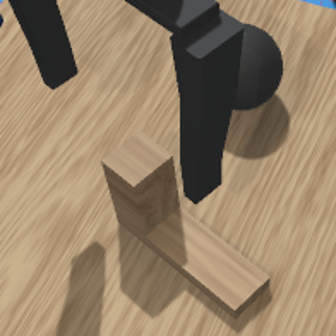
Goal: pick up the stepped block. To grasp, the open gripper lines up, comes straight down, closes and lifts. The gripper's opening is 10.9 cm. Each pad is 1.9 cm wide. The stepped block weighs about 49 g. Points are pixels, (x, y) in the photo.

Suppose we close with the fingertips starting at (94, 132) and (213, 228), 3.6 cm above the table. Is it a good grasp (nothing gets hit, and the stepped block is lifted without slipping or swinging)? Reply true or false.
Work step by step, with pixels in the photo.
Way in: clear.
The fingers overlap it by 2.7 cm from their tips.
Width at the pads: 2.7 cm
Once gripped, the pads press on it head-on.
Weight: about 49 g
Center of mass: (165, 214), 2.0 cm horizontally from the middle of where it's gripped
The pads can hold that.
Answer: true
